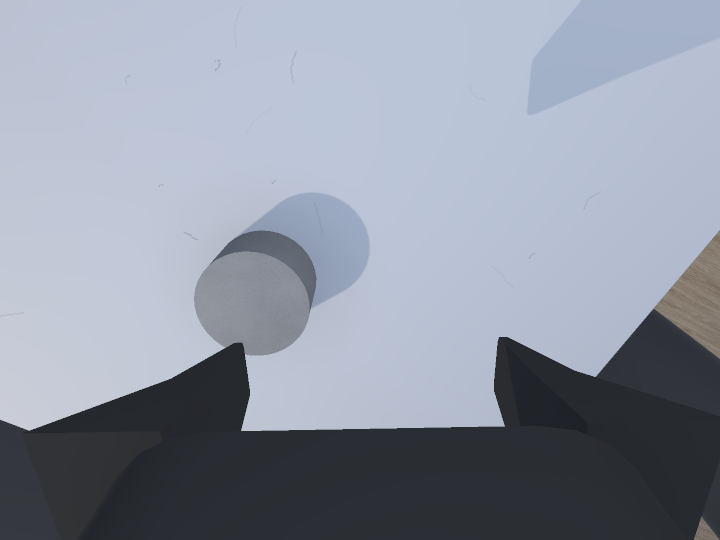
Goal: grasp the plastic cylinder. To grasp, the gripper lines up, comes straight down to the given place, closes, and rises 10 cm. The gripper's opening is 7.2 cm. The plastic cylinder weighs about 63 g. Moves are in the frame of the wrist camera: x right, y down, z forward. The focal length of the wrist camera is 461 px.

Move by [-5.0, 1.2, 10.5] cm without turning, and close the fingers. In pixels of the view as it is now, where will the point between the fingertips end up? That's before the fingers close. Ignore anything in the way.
[269, 347]

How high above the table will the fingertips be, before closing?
1.5 cm

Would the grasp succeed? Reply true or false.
false

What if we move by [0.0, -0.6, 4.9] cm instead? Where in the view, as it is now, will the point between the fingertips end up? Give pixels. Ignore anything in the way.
[367, 323]

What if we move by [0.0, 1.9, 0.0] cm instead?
[370, 432]
